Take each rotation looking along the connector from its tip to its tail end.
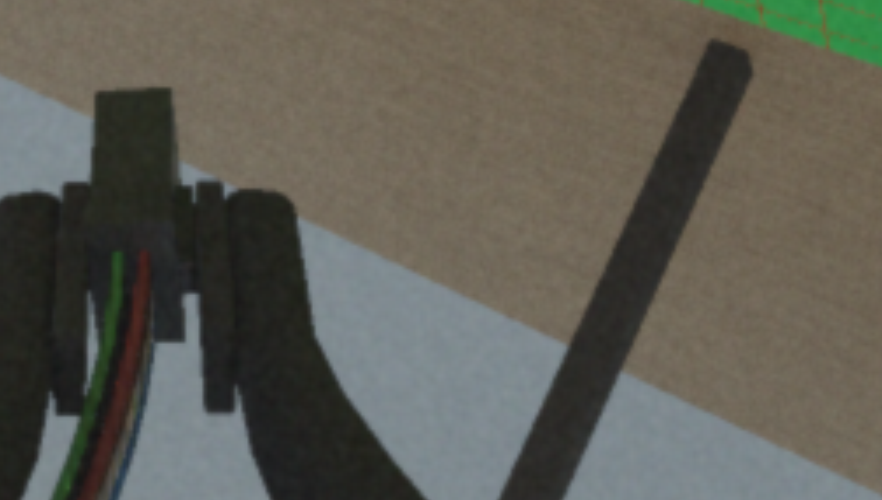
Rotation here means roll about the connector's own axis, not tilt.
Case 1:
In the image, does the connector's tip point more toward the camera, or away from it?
away
